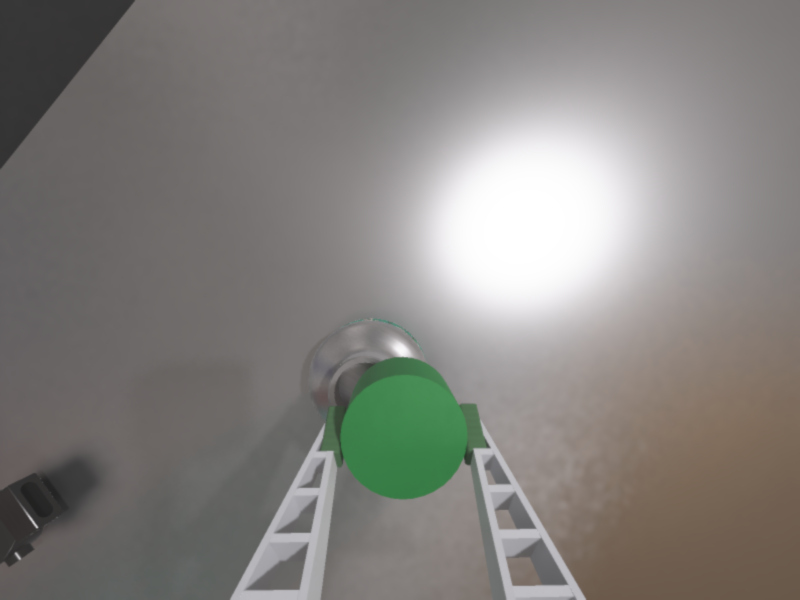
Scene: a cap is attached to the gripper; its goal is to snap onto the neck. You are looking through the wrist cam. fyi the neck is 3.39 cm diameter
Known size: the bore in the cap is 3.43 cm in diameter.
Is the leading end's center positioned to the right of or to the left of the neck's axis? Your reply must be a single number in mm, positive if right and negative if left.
+16.0
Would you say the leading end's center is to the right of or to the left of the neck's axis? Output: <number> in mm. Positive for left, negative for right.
-16.0
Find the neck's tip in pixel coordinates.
(364, 393)
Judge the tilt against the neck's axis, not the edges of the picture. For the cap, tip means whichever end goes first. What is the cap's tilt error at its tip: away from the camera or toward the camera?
The tip is off by 2° toward the camera.
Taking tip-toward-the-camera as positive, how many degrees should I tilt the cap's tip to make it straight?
-2 degrees
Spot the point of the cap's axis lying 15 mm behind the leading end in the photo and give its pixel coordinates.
(402, 423)
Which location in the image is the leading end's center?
(401, 406)
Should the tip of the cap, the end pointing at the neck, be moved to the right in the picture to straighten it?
Yes
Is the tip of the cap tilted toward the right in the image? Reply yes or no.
no
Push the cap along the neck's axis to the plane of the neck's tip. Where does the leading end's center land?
(401, 390)
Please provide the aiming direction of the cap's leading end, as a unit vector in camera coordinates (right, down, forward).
[-0.03, -0.05, 1.00]
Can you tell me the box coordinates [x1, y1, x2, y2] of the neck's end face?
[329, 357, 400, 428]
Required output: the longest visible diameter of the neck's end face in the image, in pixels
72 px
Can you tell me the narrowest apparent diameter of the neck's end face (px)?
71 px
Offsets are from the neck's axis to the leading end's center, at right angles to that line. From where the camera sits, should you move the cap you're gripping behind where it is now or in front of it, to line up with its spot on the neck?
Behind
